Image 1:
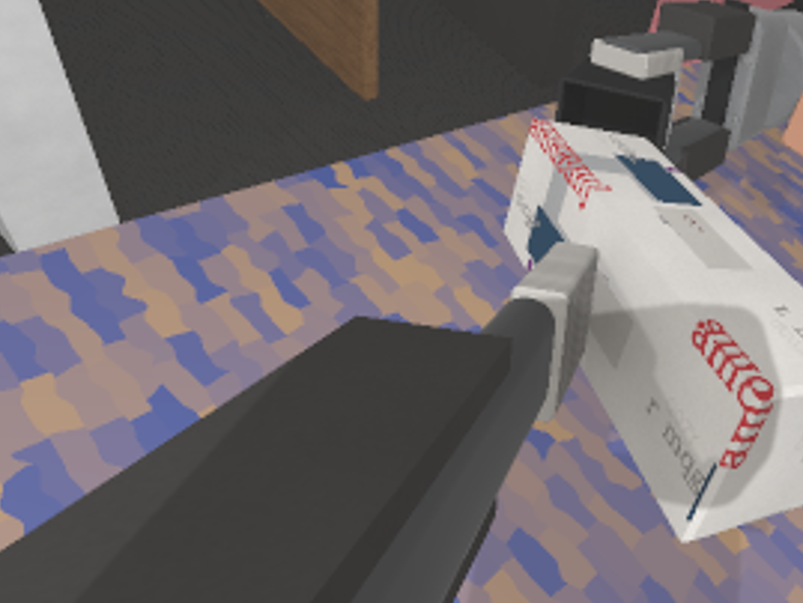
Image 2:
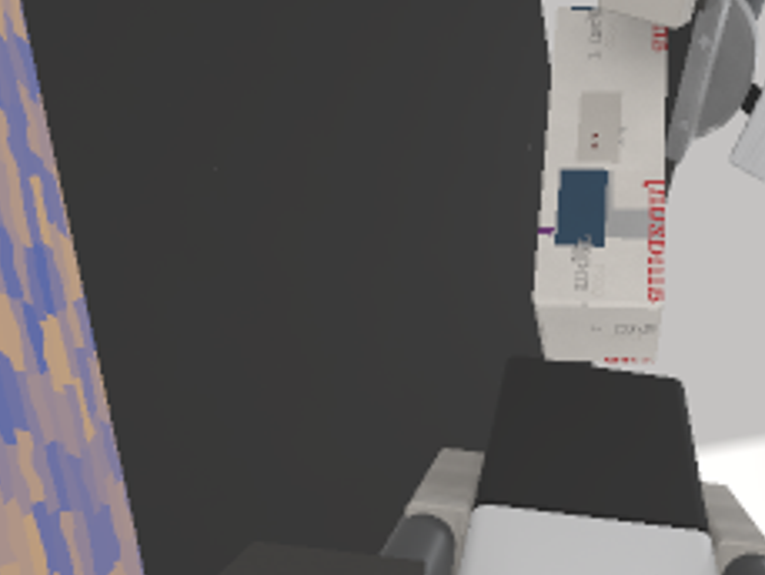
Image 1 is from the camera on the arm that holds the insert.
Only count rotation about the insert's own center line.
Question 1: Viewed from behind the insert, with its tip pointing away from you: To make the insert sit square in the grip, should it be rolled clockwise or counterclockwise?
Counterclockwise

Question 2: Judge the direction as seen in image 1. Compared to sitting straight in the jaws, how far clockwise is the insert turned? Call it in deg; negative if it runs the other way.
13
